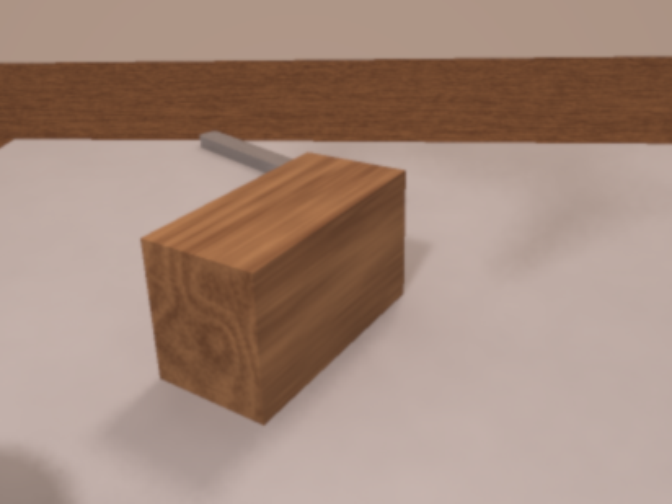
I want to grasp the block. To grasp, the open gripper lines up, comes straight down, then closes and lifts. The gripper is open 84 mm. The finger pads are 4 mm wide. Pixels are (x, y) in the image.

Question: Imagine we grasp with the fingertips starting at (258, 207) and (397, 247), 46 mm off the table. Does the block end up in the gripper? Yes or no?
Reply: Yes
